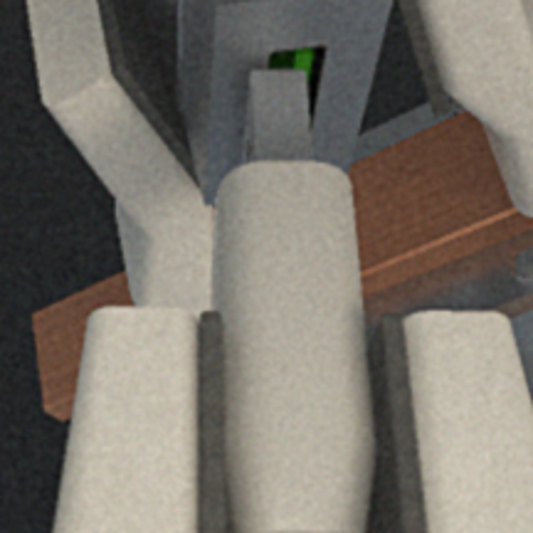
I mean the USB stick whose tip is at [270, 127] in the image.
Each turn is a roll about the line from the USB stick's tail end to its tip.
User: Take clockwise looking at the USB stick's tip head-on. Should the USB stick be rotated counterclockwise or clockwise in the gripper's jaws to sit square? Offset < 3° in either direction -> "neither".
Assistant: neither
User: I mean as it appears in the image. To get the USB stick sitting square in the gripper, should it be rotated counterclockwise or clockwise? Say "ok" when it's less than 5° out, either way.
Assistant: ok
